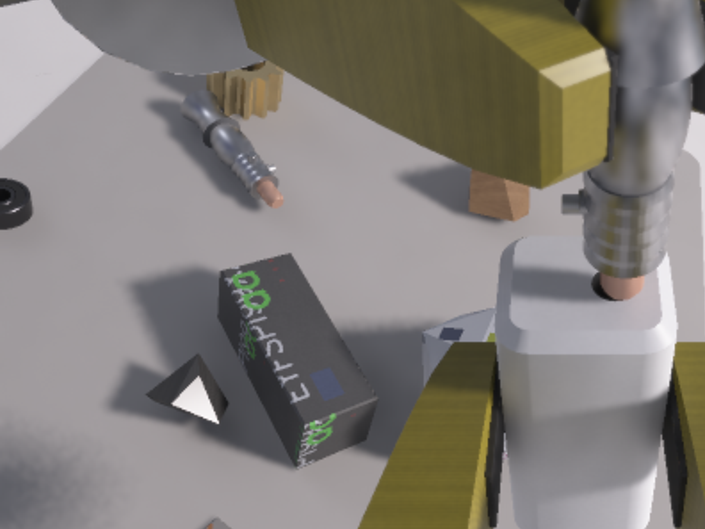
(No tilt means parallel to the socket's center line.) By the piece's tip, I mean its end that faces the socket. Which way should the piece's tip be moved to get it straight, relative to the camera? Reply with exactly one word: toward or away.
toward

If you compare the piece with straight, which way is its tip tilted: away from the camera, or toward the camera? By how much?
Away from the camera, 5.4 degrees

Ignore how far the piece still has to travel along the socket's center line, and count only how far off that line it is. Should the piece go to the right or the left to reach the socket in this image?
The left

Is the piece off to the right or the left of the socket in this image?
The right

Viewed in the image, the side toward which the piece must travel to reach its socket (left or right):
Left

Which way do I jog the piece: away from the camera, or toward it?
away

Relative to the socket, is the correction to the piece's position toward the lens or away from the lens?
Away from the lens
